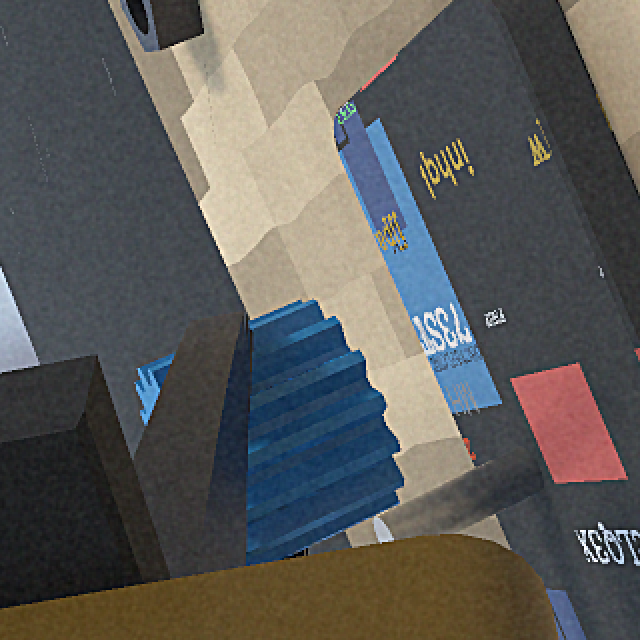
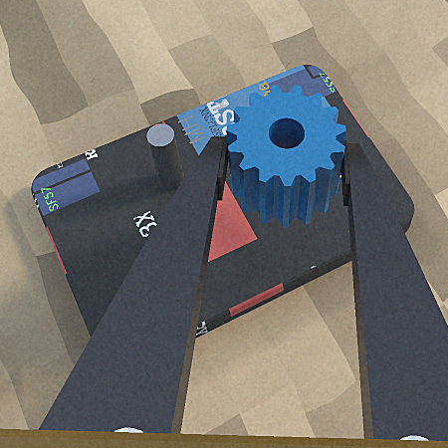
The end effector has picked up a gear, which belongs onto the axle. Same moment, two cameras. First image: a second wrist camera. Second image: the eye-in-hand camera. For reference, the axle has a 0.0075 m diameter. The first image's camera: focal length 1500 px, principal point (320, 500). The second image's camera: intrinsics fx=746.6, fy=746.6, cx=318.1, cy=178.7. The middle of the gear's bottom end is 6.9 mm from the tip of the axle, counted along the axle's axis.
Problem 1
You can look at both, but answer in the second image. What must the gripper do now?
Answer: Move the gear 31 mm to the left and 23 mm away from the viewer. Then slide it straight on.
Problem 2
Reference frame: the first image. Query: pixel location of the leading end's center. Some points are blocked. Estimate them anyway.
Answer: (345, 404)
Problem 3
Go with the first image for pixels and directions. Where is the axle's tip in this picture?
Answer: (386, 539)
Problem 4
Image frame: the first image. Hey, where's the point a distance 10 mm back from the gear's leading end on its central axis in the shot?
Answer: (274, 436)
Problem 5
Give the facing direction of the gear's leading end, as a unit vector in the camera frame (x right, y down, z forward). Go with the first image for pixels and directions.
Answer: [0.87, -0.41, 0.27]
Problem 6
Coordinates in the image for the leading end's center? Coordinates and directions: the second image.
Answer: (284, 178)
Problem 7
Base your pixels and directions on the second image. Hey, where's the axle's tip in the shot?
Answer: (160, 135)
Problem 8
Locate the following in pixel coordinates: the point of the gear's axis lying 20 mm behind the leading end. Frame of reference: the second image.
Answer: (286, 137)
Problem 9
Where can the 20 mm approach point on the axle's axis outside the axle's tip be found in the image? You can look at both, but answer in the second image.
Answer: (149, 91)
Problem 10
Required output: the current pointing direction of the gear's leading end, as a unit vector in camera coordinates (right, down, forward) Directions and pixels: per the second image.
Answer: [-0.06, 0.49, 0.87]
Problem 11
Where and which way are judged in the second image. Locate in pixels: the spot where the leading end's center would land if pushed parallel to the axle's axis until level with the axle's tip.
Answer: (284, 191)
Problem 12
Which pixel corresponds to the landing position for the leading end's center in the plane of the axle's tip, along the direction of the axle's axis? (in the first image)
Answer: (393, 382)
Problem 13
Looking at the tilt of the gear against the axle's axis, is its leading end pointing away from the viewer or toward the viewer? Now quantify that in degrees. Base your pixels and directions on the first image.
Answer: Away, 1 degree
